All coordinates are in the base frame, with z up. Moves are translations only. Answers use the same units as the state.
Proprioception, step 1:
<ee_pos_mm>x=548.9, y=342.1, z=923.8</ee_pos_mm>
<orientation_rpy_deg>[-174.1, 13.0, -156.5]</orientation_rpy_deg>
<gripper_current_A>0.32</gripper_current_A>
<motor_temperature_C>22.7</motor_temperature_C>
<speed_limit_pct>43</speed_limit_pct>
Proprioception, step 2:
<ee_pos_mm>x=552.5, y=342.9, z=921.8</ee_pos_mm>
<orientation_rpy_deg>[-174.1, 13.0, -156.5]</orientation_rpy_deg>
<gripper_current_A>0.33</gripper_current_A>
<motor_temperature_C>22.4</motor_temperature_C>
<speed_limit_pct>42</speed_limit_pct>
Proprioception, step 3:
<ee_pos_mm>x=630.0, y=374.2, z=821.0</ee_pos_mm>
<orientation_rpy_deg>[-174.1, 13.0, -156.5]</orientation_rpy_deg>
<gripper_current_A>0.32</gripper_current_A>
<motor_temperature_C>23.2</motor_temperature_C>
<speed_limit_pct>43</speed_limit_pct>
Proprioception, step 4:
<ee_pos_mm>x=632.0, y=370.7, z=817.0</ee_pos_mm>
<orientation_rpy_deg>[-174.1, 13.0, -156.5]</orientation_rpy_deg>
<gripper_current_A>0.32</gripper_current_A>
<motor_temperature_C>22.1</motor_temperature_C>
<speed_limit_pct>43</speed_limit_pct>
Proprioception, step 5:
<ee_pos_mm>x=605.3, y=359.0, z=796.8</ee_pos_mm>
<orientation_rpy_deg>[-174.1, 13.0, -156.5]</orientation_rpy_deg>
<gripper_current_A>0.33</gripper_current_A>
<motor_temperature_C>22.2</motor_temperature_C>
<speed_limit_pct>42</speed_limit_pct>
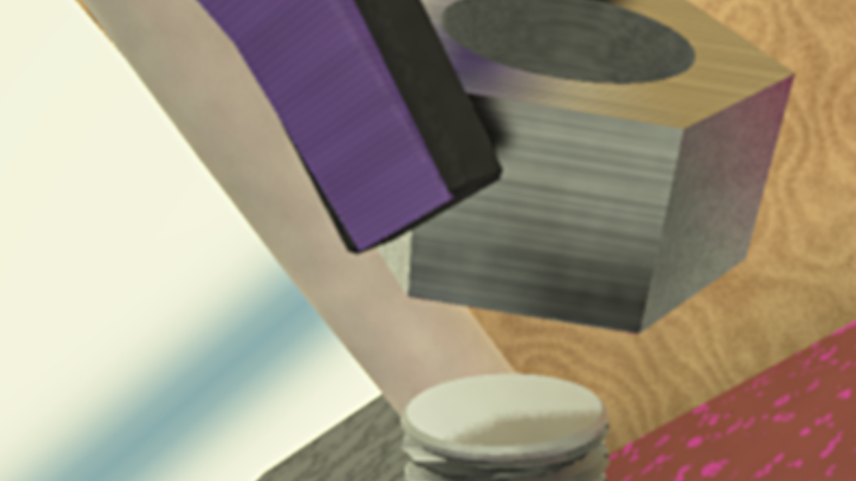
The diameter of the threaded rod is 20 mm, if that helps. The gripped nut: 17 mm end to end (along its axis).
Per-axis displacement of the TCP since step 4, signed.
x=-26.7, y=-11.7, z=-20.2

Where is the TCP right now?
x=605.3, y=359.0, z=796.8

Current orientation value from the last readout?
[-174.1, 13.0, -156.5]
